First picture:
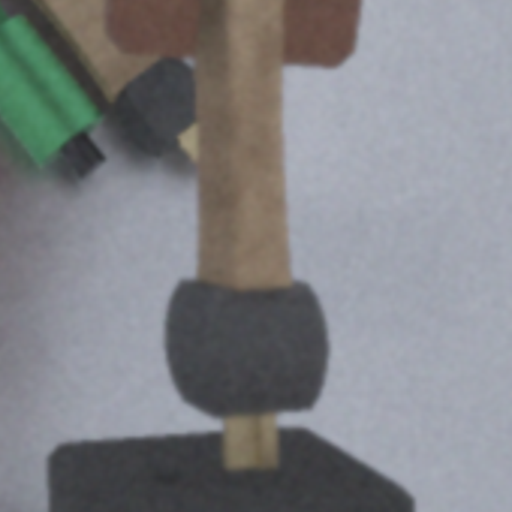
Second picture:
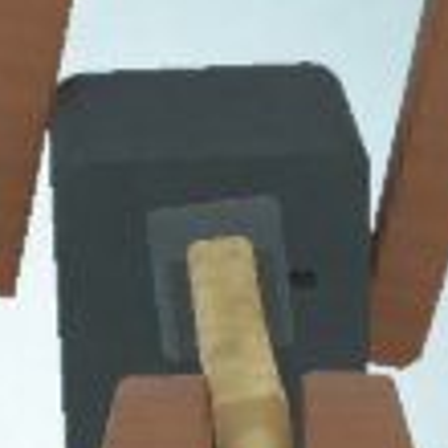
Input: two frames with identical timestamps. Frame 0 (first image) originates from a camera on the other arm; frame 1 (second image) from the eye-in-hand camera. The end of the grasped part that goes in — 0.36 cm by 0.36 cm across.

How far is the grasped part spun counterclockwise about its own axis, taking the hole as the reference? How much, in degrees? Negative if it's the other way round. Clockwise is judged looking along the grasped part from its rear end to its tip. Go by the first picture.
5
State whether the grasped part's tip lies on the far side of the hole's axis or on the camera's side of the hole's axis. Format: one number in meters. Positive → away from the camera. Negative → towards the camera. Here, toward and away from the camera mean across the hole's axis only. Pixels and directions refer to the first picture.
-0.0045
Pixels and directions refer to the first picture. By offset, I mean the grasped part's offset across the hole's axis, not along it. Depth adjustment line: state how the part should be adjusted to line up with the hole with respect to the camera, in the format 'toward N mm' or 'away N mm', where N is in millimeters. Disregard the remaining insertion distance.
away 4.5 mm
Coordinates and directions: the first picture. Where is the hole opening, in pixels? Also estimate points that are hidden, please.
(154, 478)
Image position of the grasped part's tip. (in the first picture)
(247, 465)
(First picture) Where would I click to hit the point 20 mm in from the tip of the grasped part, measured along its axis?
(241, 206)
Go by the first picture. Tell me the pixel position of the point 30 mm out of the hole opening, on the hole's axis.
(139, 96)
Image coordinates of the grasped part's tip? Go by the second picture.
(211, 226)
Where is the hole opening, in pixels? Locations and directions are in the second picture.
(289, 281)
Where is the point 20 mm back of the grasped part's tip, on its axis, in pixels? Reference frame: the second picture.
(232, 338)
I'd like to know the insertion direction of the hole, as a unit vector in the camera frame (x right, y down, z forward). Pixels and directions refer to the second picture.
[-0.08, -0.41, 0.91]
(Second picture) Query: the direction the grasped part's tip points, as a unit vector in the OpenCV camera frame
[-0.08, -0.40, 0.91]
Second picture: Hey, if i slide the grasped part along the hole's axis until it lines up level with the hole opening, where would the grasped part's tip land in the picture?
(209, 217)
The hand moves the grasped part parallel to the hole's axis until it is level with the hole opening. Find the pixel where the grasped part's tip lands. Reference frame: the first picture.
(248, 487)
